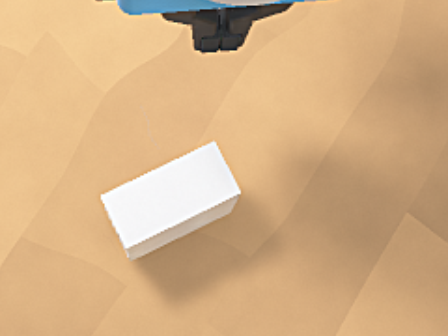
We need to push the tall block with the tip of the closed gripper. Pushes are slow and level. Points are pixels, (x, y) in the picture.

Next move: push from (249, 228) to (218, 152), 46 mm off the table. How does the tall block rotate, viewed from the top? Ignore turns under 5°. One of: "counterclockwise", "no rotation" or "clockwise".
counterclockwise
